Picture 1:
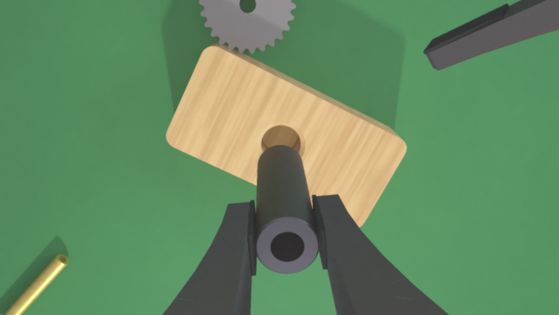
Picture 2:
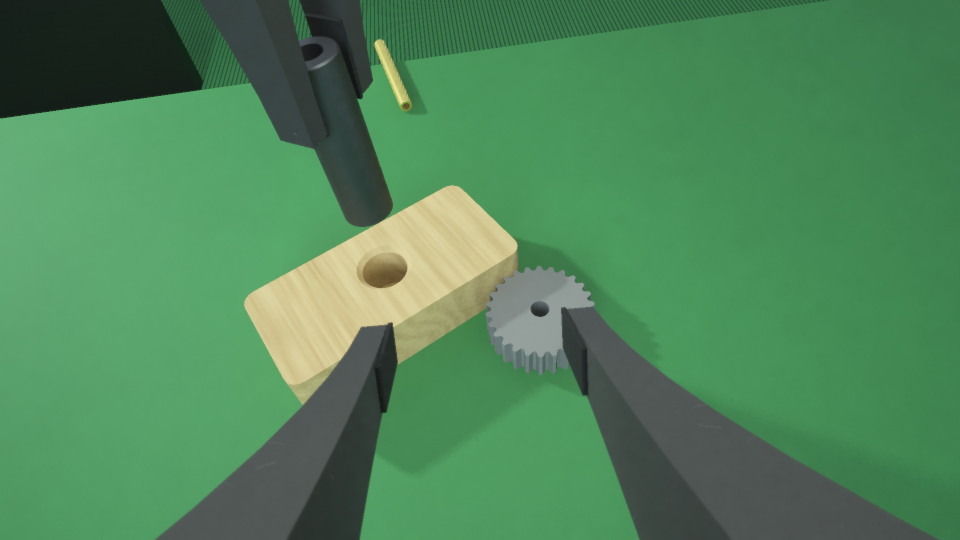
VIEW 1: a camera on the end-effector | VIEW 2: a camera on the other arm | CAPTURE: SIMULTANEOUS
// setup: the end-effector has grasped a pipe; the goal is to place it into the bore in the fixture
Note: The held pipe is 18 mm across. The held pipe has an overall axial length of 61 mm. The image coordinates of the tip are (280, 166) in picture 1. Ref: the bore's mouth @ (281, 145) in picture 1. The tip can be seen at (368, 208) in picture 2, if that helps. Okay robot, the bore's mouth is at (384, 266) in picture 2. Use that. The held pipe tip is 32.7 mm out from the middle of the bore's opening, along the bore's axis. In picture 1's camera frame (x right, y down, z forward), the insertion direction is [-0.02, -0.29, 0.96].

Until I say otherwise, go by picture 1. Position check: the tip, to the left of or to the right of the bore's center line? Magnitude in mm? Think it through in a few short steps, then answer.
Tip at (280, 166), bore at (281, 145)
Gap along the axis ≈ 32.7 mm
Pushed straight in, it lands at (278, 144)
Its miss has a component of 2.7 px left
Scale that way ≈ 2.18 px/mm
Offset = 2.7 / 2.18 = 1.2 mm
Answer: Left, 1.2 mm
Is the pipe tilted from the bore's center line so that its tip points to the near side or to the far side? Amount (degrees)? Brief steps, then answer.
Tip at (280, 166)
50 mm back along its center line: (285, 227)
If it were straight, that would be at (284, 218)
The difference has a component of 8.9 px to the far side
At about 3.1 px/mm, that's 8.9 / 3.1 = 2.9 mm
Its back end leans asin(2.9 / 50) = 3° that way, so its tip points to the near side
Answer: Near side, 3°
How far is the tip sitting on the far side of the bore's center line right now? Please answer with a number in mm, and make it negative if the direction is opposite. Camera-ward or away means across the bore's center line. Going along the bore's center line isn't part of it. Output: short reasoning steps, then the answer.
Picture 1: tip at (280, 166), bore at (281, 145)
Picture 2: tip at (368, 208), bore at (384, 266)
Let g be the gap along the axis, d the offset away from picture 1's camera, and s the offset to the right in picture 1
s ≈ -1.2 mm
In picture 1 it looks 8.1 mm out along the axis: 0.27 g + 0.96 d + 0.01 s = 8.1
In picture 2 it looks 21.6 mm out along the axis: 0.65 g + 0.52 d - 0.56 s = 21.6
Solving: g = 32.8 mm, d = -0.8 mm
Answer: -0.8
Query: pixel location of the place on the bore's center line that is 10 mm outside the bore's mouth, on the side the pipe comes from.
(281, 151)
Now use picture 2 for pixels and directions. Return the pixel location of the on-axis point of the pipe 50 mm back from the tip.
(321, 87)
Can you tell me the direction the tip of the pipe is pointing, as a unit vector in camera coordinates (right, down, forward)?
[0.14, 0.63, 0.76]
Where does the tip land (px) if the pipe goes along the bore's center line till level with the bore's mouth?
(387, 265)
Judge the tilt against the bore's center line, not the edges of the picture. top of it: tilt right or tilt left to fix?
right
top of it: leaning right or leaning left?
left
